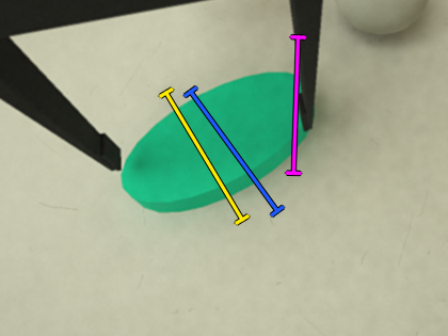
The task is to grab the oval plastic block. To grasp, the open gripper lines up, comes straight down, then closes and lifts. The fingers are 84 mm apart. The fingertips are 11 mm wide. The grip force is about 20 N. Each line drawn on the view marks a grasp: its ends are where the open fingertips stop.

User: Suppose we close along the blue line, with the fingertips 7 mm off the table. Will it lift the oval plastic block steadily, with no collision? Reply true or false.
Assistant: true
